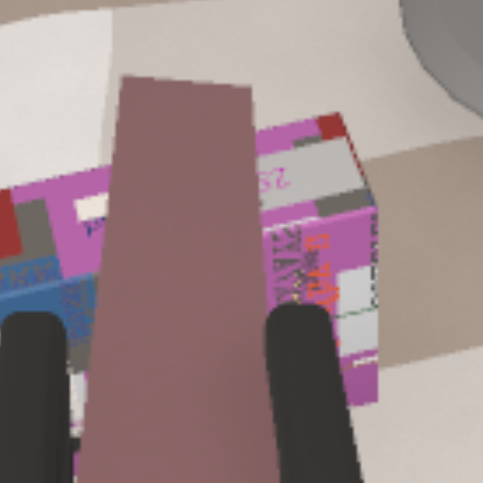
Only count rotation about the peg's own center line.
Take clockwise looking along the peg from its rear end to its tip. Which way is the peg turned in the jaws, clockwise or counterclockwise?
Clockwise

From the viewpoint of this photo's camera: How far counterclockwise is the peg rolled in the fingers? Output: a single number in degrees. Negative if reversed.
-7

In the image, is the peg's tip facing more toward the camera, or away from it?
Away

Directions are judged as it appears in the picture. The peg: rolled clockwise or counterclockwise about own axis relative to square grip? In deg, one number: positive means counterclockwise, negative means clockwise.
-7

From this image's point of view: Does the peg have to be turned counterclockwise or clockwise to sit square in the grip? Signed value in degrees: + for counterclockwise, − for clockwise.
7
